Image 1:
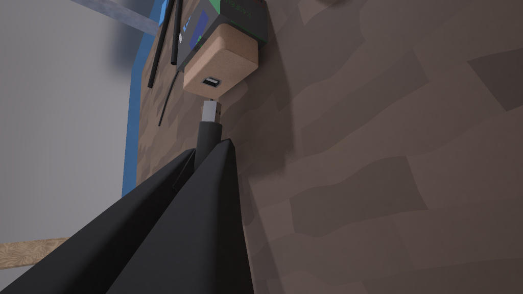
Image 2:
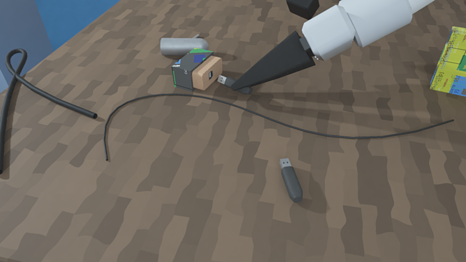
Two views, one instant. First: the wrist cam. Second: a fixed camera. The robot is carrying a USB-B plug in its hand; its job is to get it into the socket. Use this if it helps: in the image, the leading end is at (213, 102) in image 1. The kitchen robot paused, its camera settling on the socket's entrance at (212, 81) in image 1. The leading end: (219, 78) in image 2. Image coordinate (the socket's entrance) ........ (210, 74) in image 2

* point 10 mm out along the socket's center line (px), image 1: (211, 97)
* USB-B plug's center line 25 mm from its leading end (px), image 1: (208, 146)
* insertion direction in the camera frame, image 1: [-0.03, -0.97, 0.25]
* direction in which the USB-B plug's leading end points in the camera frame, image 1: [0.09, -0.99, 0.09]
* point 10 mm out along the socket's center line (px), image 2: (217, 76)
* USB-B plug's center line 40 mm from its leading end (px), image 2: (246, 89)
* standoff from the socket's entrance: 12.6 mm
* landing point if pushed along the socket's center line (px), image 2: (210, 75)
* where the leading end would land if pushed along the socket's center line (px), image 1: (214, 82)

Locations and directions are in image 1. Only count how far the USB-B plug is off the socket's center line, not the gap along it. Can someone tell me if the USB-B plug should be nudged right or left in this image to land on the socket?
It should be nudged left.

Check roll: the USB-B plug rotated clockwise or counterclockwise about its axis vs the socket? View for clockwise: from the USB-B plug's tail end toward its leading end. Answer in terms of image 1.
clockwise

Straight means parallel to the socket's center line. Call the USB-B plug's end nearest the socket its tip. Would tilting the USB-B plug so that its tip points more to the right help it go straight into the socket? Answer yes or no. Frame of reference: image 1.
no

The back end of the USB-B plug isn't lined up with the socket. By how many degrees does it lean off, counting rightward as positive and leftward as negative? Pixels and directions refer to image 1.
-5°

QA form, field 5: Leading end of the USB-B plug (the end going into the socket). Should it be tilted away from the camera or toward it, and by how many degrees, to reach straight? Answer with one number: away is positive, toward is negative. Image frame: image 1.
10°

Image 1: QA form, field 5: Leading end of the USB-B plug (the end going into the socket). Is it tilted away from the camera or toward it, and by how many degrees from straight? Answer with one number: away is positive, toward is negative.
-10°

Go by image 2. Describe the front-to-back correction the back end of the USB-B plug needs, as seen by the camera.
Leaning away from the camera

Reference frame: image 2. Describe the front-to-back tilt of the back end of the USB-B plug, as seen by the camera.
Leaning toward the camera
